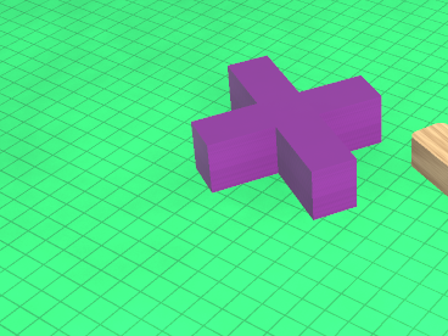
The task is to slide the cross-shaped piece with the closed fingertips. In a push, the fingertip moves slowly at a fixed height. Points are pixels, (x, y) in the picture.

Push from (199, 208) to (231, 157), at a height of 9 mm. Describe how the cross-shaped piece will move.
It slides, and turns clockwise by about 25° (seen from above).

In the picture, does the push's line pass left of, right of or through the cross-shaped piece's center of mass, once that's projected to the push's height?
Left of it

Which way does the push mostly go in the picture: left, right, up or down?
up
